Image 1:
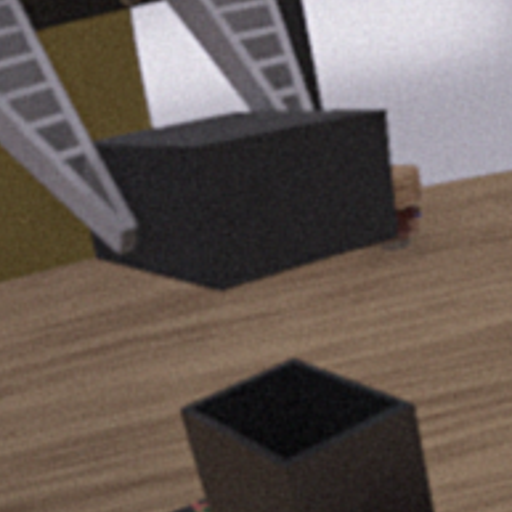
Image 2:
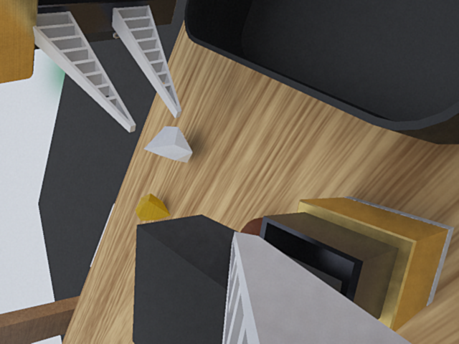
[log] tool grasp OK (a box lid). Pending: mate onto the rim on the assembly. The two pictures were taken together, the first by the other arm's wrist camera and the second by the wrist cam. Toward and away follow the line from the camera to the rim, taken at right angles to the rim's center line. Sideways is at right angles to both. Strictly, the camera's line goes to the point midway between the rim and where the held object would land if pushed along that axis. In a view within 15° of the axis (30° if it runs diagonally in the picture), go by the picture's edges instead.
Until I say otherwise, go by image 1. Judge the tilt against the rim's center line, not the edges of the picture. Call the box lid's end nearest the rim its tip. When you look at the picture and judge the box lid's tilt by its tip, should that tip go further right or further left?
The tip should go further right.
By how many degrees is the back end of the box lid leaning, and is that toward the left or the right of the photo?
3.6°, toward the right.
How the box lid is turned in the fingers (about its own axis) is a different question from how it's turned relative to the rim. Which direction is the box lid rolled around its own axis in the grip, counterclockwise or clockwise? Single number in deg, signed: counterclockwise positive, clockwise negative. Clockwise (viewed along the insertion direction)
4.6
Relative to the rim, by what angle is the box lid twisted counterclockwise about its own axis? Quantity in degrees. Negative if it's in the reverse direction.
2.8
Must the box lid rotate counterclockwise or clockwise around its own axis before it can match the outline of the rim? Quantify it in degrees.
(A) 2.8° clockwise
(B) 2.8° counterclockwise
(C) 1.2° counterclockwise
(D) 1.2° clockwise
A
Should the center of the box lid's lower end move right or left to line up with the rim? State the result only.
right
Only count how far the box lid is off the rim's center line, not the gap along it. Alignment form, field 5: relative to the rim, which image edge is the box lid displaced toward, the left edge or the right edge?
Left edge
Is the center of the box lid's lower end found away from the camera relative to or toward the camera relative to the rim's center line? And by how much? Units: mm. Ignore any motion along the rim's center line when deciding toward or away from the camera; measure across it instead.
4.2 mm away
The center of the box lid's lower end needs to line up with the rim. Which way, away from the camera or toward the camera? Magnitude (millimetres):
4.2 mm toward
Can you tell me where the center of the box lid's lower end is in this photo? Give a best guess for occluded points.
(236, 248)
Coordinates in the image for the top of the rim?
(289, 406)
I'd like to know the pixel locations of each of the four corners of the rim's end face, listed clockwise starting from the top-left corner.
(178, 408), (293, 357), (415, 403), (285, 468)
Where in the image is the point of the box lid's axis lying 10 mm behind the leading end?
(227, 182)
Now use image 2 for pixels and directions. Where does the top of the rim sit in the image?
(298, 272)
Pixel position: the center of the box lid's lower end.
(250, 301)
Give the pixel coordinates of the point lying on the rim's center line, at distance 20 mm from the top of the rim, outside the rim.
(250, 287)
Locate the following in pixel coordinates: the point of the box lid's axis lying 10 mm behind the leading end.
(215, 317)
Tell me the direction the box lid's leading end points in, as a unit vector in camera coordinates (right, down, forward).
[0.76, -0.04, 0.65]
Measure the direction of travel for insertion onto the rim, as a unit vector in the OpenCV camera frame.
[0.75, 0.03, 0.66]
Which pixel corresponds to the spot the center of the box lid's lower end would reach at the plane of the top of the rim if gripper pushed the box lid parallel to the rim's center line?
(312, 279)
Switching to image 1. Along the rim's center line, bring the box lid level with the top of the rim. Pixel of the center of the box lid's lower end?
(271, 399)
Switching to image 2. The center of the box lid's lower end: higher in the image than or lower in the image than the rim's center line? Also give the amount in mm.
2.9 mm lower
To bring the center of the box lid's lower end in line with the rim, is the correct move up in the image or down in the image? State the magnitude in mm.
2.9 mm up
